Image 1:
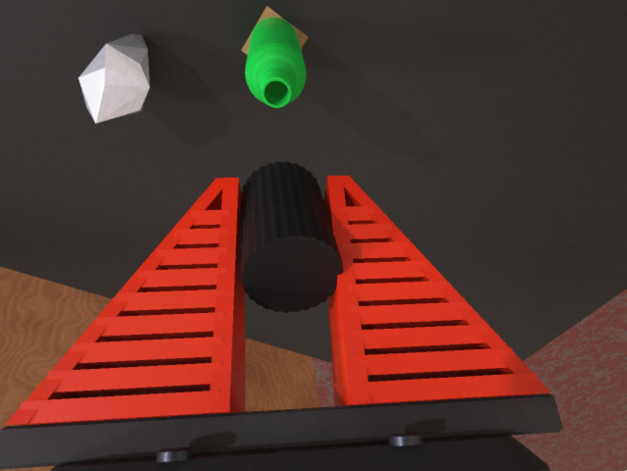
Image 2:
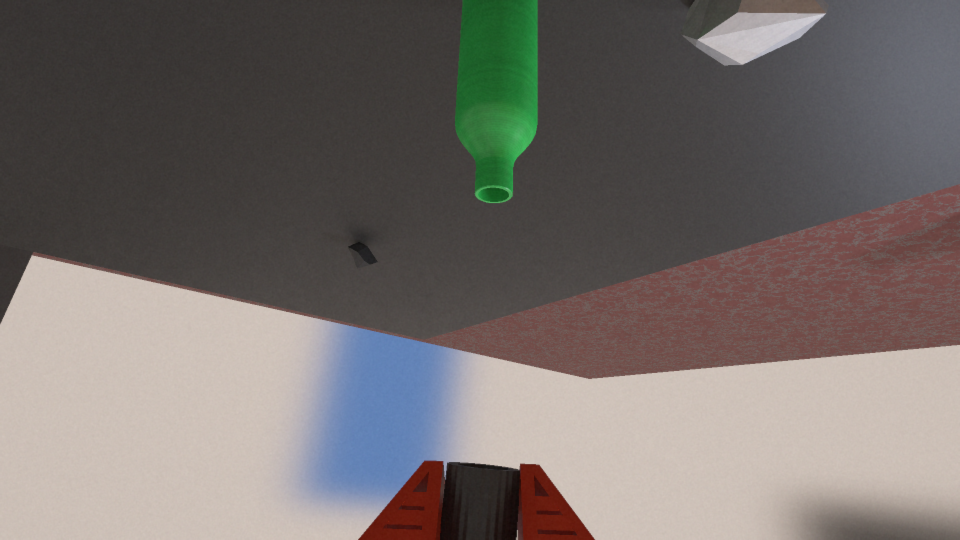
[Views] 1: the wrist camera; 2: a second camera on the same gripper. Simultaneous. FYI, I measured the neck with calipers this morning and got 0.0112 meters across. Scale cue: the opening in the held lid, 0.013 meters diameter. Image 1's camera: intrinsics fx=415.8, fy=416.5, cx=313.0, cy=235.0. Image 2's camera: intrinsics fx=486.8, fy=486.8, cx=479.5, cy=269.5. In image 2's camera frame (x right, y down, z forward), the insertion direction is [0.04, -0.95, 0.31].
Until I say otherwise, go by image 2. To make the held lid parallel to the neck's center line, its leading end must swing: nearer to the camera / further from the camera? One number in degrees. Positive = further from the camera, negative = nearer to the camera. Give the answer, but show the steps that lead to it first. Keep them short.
Leading end at (483, 466)
10 mm back along its center line: (480, 511)
If it were straight, that would be at (482, 511)
The difference has a component of 0.0 px further from the camera
At about 0.64 px/mm, that's 0.0 / 0.64 = 0.0 mm
Its tail end leans asin(0.0 / 10) = 0° that way
=> 0
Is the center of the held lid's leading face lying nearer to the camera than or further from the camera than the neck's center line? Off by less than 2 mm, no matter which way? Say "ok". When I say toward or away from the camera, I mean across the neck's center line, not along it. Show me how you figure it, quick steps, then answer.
Image 2: leading end at (483, 466), neck at (493, 195)
Image 1: leading end at (281, 197), neck at (276, 93)
Let g be the gap along the axis, d the offset away from image 2's camera, and s the offset to the right in image 2
s ≈ -0.2 mm
In image 2 it looks 66.2 mm out along the axis: 0.89 g + 0.46 d = 66.2
In image 1 it looks 22.7 mm out along the axis: 0.3 g - 0.95 d = 22.7
Solving: g = 74.6 mm, d = -0.3 mm
=> ok
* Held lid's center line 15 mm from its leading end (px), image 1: (287, 235)
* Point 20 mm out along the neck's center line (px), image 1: (277, 112)
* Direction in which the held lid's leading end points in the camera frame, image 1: [-0.14, -0.59, 0.80]
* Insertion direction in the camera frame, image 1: [-0.08, -0.59, 0.80]
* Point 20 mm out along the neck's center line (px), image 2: (491, 258)
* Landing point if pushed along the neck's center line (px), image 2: (493, 195)
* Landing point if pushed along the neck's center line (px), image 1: (277, 93)
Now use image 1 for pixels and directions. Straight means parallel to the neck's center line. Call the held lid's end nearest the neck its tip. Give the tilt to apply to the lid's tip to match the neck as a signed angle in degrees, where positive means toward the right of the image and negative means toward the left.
+3°
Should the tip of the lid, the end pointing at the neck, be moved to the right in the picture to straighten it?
Yes
